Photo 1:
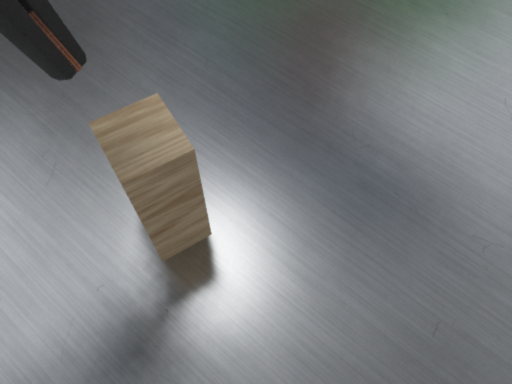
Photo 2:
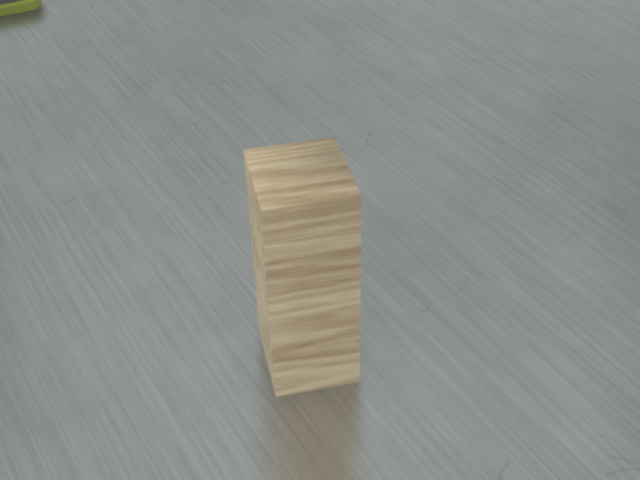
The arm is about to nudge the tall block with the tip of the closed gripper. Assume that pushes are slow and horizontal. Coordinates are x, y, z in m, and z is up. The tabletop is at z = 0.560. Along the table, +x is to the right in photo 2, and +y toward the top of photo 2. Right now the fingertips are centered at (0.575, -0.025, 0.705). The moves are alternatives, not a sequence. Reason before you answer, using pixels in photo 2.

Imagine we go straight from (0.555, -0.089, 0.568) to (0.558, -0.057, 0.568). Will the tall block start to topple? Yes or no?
Center of mass: (304, 271)
Path: (270, 425) to (280, 356)
The push is 0.008 m up, and the edge of the base is 0.022 m past the center of mass.
Tipping takes table friction over about 2.8, and most tables have less.
Answer: No

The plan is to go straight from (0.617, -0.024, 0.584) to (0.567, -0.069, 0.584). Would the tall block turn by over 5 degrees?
Center of mass: (304, 271)
Path: (437, 261) to (305, 347)
Looking along the push, its line passes 0.014 m left of the center of mass.
Pushing on the left turns it clockwise.
Answer: Yes

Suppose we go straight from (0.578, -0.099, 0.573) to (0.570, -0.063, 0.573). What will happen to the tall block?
Center of mass: (304, 271)
Path: (339, 436) to (315, 357)
The line of the push goes through the center of mass.
That leaves almost no lever to turn it.
Answer: It slides along with almost no turn.

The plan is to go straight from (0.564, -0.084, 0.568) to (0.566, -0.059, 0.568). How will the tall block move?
Center of mass: (304, 271)
Path: (295, 412) to (304, 358)
The line of the push goes through the center of mass.
That leaves almost no lever to turn it.
Answer: It slides along with almost no turn.
